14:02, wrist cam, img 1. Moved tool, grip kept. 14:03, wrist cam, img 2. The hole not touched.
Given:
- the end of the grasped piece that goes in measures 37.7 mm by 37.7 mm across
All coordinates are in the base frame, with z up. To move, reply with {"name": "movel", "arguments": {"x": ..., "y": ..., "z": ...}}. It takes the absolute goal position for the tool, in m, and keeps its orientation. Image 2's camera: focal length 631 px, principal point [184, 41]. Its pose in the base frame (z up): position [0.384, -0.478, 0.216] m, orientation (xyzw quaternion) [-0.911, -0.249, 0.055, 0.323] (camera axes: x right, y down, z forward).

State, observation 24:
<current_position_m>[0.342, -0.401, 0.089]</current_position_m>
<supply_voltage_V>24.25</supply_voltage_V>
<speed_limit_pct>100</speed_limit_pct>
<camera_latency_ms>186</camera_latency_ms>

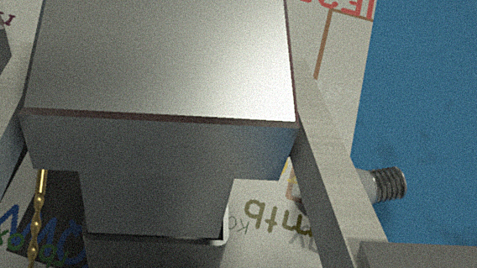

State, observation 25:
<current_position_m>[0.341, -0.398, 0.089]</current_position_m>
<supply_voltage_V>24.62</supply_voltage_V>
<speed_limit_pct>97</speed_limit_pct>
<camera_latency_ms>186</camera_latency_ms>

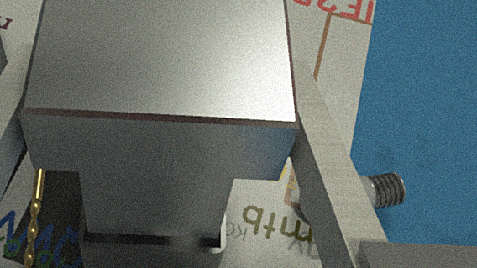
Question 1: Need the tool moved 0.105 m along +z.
{"name": "movel", "arguments": {"x": 0.341, "y": -0.398, "z": 0.194}}
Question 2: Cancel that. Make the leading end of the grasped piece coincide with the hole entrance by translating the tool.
{"name": "movel", "arguments": {"x": 0.341, "y": -0.398, "z": 0.087}}
